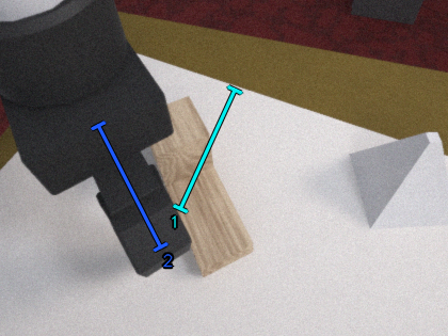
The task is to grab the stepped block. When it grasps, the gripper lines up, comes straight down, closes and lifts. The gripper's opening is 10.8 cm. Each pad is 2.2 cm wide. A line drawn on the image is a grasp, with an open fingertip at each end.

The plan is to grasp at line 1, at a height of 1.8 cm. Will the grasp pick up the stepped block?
No
